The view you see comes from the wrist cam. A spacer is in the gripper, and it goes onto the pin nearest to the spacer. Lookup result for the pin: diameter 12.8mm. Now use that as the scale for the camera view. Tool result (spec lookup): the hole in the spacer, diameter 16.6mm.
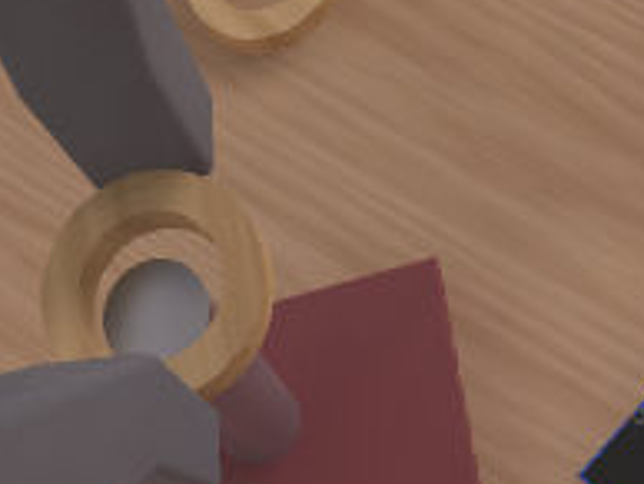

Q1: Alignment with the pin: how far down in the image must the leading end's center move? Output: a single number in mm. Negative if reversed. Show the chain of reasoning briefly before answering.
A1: Leading end at (163, 302), pin at (155, 314)
Gap along the axis ≈ 2.6 mm
Pushed straight on, it lands at (171, 310)
Its miss has a component of 2.5 px up in the image
Scale that way ≈ 8.8 px/mm
Offset = 2.5 / 8.8 = 0.3 mm
Answer: 0.3
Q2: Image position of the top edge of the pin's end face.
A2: (155, 258)
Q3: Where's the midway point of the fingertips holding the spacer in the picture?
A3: (155, 298)
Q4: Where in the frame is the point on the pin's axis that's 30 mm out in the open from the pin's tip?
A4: (42, 198)
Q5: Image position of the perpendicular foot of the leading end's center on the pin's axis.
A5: (147, 306)
